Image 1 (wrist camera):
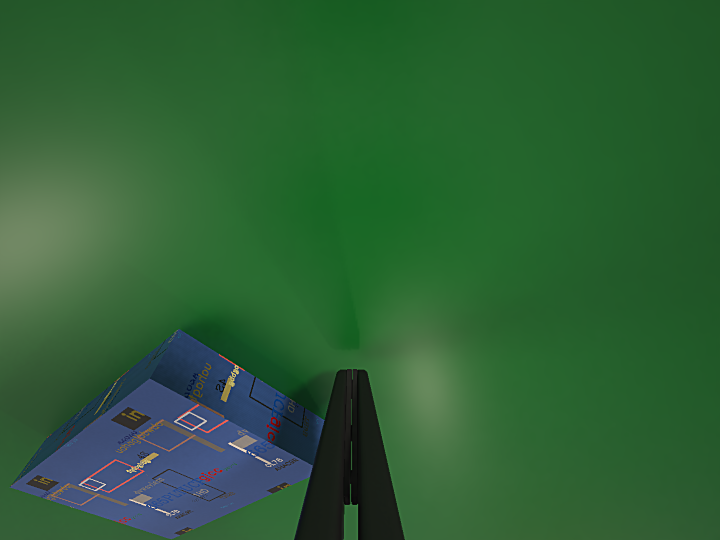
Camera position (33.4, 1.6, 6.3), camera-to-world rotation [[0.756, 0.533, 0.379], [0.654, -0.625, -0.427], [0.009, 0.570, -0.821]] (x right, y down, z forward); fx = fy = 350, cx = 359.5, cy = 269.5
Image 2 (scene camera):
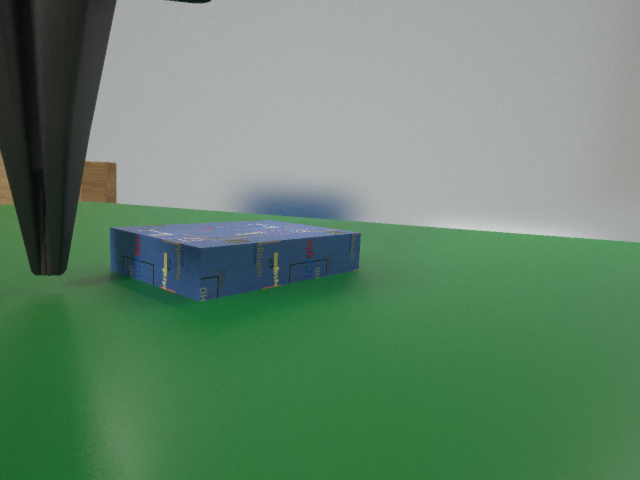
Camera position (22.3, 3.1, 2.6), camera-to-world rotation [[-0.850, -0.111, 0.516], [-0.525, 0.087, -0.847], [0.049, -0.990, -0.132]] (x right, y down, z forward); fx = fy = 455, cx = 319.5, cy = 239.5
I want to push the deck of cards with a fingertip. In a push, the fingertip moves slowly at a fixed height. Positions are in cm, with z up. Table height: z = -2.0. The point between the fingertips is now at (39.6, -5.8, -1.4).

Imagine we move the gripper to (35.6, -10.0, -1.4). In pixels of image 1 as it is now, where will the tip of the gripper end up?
(188, 386)

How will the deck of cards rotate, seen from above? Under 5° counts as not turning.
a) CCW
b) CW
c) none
a

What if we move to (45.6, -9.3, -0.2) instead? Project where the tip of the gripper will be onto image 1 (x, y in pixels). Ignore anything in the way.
(408, 498)

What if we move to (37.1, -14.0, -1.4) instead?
(178, 447)
